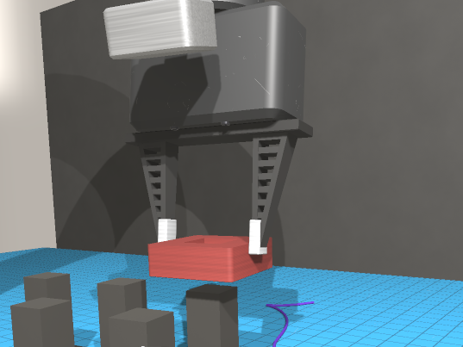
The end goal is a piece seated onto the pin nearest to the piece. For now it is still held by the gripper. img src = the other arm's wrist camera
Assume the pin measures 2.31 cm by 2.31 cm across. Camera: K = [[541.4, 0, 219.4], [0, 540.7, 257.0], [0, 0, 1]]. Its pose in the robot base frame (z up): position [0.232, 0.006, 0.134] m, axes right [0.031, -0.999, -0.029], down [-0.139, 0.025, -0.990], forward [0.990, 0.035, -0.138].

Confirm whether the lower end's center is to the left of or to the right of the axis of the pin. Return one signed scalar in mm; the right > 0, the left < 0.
0.8
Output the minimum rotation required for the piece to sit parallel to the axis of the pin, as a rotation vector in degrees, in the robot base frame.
[0, 0, 0]
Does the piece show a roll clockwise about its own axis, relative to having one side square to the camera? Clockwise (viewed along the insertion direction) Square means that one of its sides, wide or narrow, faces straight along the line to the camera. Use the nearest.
yes
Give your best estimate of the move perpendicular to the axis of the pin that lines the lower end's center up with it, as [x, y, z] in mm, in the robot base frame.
[0.6, 0.8, 0.0]
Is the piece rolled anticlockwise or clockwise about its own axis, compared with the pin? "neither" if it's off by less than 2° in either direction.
neither
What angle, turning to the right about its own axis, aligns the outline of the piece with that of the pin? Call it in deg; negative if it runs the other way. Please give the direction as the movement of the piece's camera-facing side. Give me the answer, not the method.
0
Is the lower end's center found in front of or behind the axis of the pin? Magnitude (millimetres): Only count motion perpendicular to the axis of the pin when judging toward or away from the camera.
Hard to tell from this view: somewhere between 7.0 mm in front and 6.0 mm behind. A closer look or another angle would help.
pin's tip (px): [211, 288]
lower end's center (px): [212, 271]
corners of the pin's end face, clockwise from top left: [185, 290], [205, 284], [237, 286], [219, 293]
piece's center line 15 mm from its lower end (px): [211, 247]
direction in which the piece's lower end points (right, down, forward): [0.03, 0.99, 0.14]
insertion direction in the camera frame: [0.03, 0.99, 0.14]
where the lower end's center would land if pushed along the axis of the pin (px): [213, 288]
